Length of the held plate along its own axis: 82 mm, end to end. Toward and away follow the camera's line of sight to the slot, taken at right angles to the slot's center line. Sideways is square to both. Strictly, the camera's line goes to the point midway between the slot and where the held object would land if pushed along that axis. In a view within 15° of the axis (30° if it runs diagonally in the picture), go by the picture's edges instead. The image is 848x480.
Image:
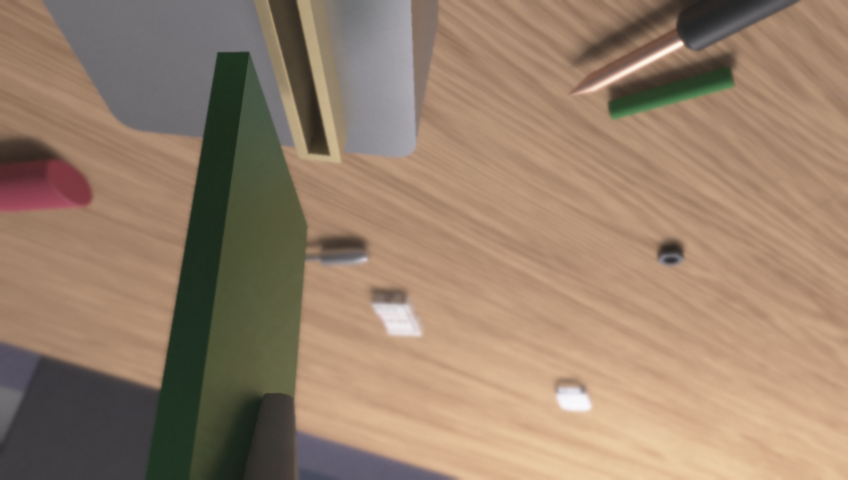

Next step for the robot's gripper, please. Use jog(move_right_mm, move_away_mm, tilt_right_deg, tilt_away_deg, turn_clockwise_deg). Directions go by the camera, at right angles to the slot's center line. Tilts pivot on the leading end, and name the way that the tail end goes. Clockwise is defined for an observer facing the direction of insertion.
jog(-0.1, 0.1, -9, 0, -1)
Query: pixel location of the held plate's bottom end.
[271, 155]
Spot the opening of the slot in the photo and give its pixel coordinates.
[298, 69]
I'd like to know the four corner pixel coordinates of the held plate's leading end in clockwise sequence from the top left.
[217, 51], [249, 50], [308, 225], [286, 225]
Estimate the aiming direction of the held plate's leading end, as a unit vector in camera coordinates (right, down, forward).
[-0.01, -0.89, 0.46]
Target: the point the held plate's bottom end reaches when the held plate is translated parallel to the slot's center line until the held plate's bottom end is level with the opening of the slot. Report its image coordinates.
[298, 69]
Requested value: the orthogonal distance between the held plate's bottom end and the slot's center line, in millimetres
0.1 mm
